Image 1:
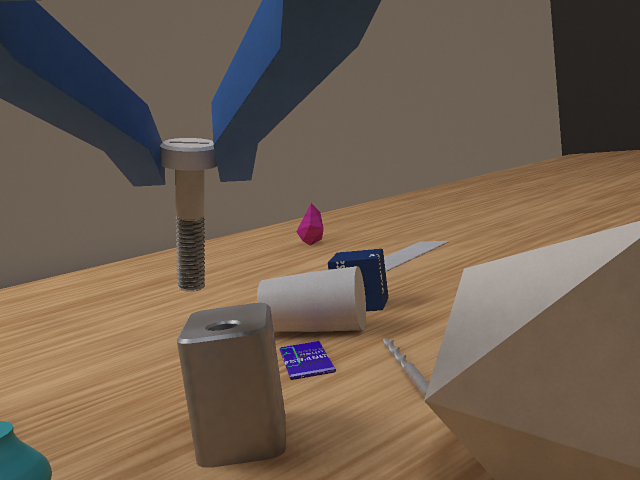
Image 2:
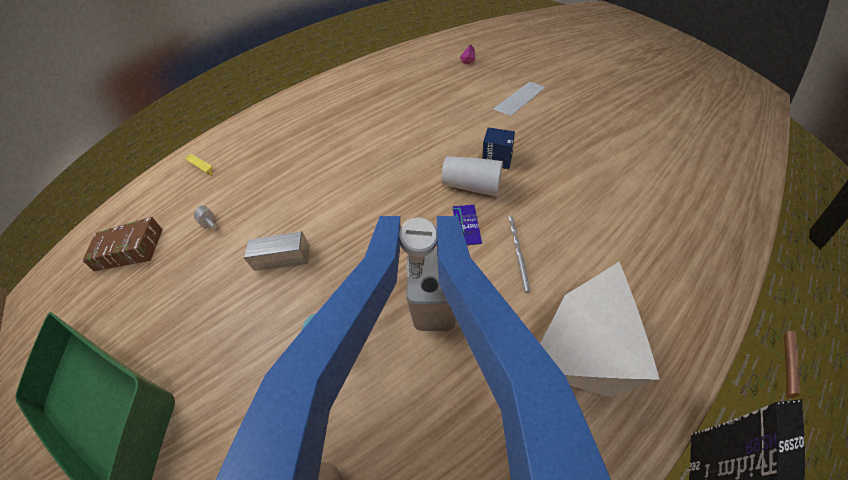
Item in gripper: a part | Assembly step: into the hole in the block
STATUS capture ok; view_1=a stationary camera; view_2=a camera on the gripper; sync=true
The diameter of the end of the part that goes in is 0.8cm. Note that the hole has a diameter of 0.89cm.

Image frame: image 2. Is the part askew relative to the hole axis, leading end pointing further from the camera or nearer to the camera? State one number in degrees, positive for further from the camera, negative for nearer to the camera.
+12
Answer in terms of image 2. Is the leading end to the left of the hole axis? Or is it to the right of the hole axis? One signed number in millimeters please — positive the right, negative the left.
-7.1
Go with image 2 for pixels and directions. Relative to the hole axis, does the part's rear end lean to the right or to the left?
Right
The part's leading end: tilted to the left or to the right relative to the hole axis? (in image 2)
Left
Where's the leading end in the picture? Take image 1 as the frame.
x=191, y=286
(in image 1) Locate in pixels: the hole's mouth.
x=222, y=325
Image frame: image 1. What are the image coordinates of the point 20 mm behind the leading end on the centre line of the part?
x=190, y=218
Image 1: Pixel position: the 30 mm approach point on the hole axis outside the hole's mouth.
x=207, y=222
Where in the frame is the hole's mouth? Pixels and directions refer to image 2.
x=430, y=284
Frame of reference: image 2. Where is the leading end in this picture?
x=414, y=272
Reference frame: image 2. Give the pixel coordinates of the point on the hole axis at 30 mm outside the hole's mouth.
x=425, y=250
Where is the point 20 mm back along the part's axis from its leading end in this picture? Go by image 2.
x=416, y=255
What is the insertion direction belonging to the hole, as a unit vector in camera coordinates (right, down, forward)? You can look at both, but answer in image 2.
[0.08, 0.61, 0.79]
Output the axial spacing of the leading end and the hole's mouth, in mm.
12.5
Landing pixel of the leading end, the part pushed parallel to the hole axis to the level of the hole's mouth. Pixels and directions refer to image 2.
x=416, y=285
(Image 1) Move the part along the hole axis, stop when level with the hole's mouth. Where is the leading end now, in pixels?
x=197, y=329
